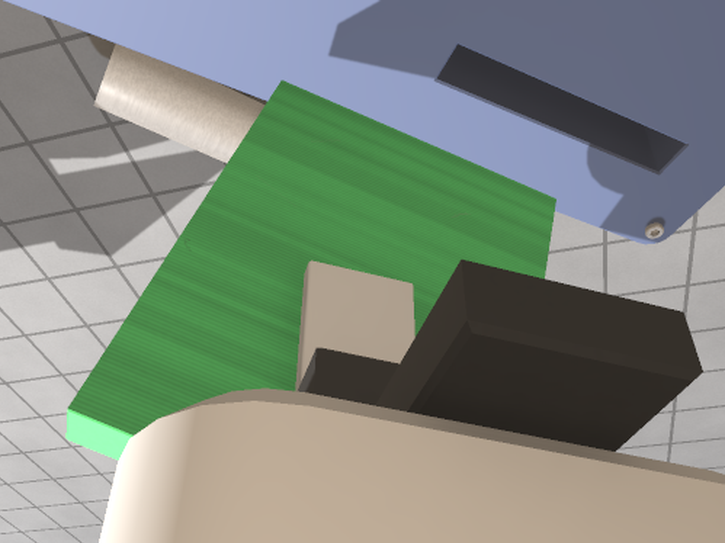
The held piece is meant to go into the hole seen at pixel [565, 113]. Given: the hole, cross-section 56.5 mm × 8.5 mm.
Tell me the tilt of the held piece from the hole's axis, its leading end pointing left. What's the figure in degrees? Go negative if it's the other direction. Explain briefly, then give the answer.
Leading end at (413, 153)
30 mm back along its center line: (375, 254)
If it were straight, that would be at (417, 271)
The difference has a component of 37.2 px left
At about 6.12 px/mm, that's 37.2 / 6.12 = 6.1 mm
Its tail end leans asin(6.1 / 30) = 12° that way, so its leading end points right
Answer: -12

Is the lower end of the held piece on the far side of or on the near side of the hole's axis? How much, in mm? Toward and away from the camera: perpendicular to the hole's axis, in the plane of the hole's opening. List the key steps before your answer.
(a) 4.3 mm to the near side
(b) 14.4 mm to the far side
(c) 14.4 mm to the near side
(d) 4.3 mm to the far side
Leading end at (413, 153), hole at (565, 113)
Gap along the axis ≈ 21.9 mm
Pushed straight in, it lands at (411, 84)
Its miss has a component of 58.7 px to the near side
Scale that way ≈ 4.09 px/mm
Offset = 58.7 / 4.09 = 14.4 mm
Answer: c

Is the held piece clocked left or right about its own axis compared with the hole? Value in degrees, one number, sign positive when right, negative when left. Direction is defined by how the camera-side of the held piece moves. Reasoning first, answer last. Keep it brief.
Across its leading end, its midline runs from (277, 95) to (547, 211)
Matched to the hole, that would run from (283, 79) to (537, 224)
So it's rolled about 7° left
Answer: -7

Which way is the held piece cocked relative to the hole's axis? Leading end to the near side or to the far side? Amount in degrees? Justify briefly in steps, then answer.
Leading end at (413, 153)
30 mm back along its center line: (375, 254)
If it were straight, that would be at (417, 271)
The difference has a component of 19.1 px to the near side
At about 4.35 px/mm, that's 19.1 / 4.35 = 4.4 mm
Its tail end leans asin(4.4 / 30) = 8° that way, so its leading end points to the far side
Answer: far side, 8°

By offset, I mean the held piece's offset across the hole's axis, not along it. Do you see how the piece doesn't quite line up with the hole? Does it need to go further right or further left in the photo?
It needs to go further right.

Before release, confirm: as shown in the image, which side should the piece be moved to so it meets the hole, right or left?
Right

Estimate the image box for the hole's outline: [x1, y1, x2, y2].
[436, 45, 686, 173]

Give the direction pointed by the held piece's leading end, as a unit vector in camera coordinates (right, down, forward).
[0.27, -0.71, 0.65]
